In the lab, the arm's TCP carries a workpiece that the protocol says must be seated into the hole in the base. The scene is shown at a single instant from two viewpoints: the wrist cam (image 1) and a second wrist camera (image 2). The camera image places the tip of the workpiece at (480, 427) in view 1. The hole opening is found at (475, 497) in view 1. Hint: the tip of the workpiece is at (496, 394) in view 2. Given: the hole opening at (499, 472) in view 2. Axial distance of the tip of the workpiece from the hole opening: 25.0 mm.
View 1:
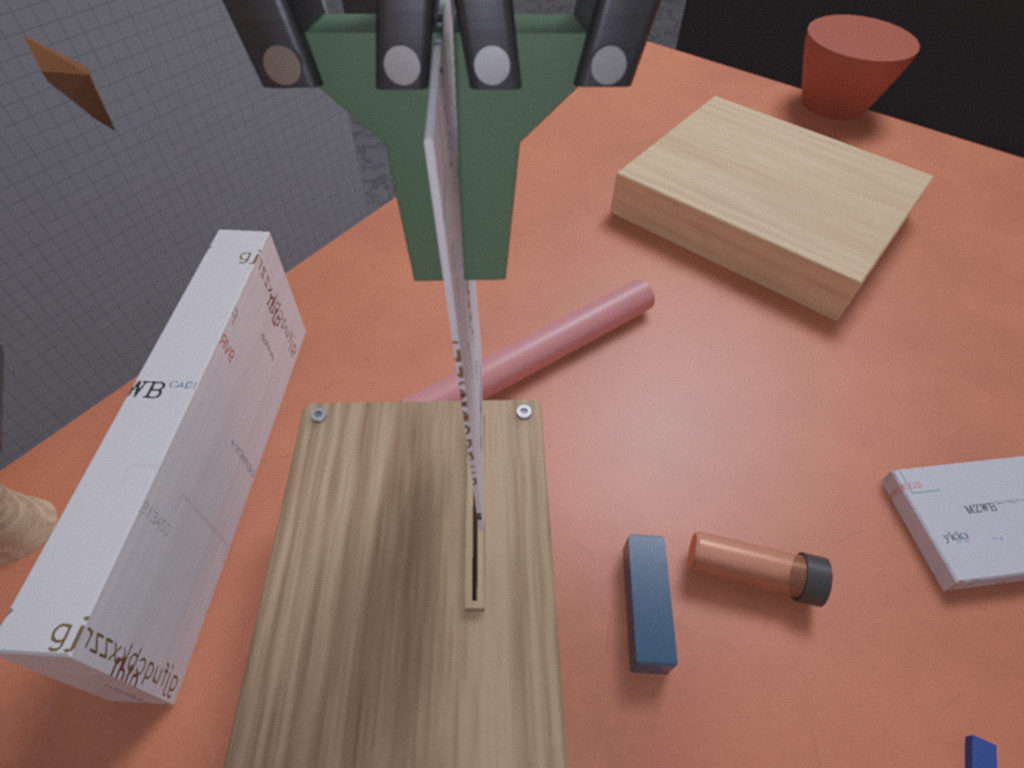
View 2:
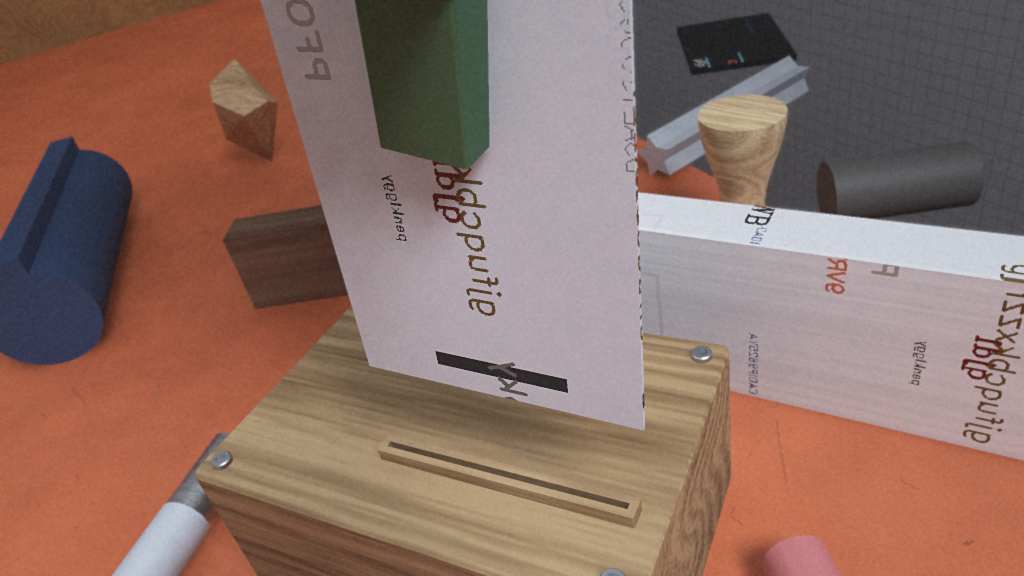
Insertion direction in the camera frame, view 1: [-0.02, 0.61, 0.79]
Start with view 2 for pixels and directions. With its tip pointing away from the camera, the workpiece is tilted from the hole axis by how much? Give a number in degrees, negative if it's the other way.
0
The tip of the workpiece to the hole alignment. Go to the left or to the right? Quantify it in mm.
Left, 3.4 mm
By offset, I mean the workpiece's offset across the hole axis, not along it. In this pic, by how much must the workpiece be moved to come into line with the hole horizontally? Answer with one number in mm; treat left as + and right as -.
+3.4 mm
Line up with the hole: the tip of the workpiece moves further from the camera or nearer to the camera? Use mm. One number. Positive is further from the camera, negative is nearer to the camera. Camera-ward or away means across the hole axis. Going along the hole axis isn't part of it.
5.0
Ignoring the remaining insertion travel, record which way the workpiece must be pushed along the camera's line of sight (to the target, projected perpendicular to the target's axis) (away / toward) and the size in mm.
Away, 5.0 mm
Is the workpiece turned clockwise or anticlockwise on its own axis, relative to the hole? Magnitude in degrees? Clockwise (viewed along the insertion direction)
Anticlockwise, 1°
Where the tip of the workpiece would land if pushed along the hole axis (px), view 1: (482, 478)
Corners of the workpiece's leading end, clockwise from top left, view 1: (477, 349), (481, 349), (483, 524), (479, 525)
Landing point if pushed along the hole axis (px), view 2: (520, 486)
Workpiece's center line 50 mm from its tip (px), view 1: (462, 258)
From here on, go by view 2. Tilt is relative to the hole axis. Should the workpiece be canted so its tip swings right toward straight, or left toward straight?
Right
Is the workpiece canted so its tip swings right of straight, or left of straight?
Left
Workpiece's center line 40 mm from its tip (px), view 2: (460, 194)
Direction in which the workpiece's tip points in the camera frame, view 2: [0.12, 0.82, 0.56]
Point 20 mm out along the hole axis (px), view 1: (473, 458)
